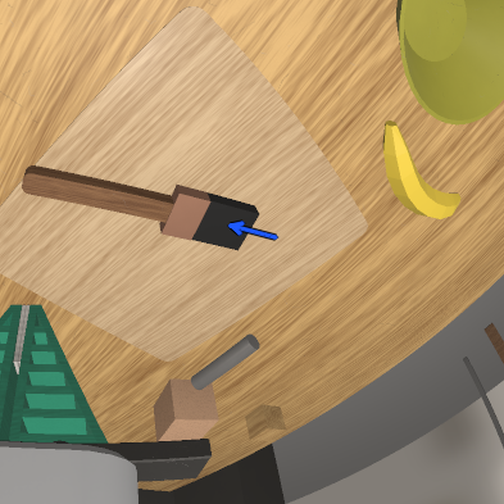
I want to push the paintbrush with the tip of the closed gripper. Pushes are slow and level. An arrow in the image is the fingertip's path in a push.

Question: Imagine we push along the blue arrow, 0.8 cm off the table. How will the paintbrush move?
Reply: It slides along with almost no turn.

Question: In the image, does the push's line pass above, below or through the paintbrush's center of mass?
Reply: Through it

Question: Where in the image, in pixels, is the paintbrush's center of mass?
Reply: [163, 207]

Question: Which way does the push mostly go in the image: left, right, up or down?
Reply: left
